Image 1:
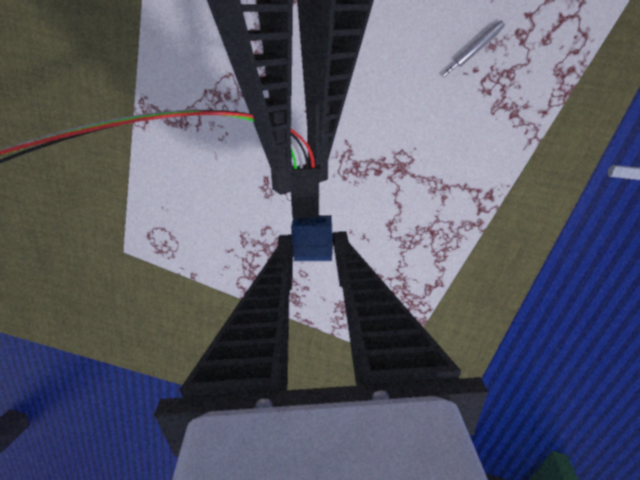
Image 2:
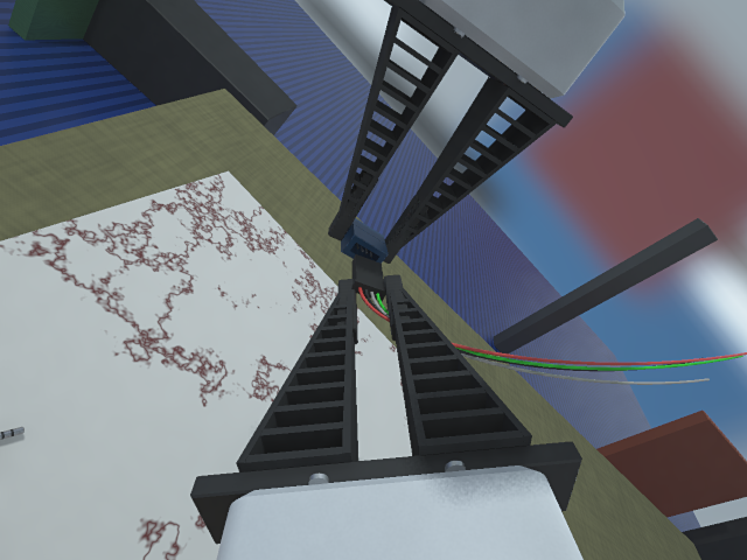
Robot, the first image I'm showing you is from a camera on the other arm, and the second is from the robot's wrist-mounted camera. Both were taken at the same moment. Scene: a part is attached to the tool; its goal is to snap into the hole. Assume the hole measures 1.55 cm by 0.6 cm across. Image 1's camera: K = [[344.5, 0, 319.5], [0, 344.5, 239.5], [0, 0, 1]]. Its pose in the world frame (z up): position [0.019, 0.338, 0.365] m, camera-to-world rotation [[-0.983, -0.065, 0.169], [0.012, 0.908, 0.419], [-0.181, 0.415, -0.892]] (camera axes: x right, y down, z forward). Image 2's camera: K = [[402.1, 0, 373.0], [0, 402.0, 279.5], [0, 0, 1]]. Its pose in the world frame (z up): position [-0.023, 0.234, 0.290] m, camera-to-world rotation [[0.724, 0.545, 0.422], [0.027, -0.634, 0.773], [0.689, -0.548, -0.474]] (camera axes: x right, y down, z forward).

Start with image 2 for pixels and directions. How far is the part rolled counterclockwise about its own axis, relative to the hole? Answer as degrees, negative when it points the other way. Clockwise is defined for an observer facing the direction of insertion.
12

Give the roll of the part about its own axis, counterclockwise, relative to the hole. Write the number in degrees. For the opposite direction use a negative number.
12

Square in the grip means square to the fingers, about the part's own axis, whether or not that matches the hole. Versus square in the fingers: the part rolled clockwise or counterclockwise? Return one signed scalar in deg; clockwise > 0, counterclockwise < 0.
28

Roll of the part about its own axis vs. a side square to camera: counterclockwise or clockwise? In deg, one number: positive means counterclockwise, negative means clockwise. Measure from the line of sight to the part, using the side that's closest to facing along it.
-28

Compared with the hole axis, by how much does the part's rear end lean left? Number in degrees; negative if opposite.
2

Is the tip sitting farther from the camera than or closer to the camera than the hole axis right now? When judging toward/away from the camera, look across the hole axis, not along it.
Farther

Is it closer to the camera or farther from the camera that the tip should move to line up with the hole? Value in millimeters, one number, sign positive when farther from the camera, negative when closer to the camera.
-5.4

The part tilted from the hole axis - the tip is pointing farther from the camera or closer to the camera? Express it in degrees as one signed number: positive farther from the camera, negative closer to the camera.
2

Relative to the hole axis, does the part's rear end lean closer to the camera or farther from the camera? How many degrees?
Closer, 2°
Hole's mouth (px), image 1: (311, 220)
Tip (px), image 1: (305, 216)
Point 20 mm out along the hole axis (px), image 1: (309, 187)
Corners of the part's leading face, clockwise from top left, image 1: (291, 214), (318, 212), (319, 217), (292, 219)
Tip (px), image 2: (366, 262)
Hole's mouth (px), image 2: (365, 253)
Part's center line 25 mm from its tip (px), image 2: (368, 287)
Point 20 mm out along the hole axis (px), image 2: (367, 273)
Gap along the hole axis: 0.5 mm
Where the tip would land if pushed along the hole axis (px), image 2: (366, 262)
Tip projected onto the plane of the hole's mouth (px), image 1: (305, 216)
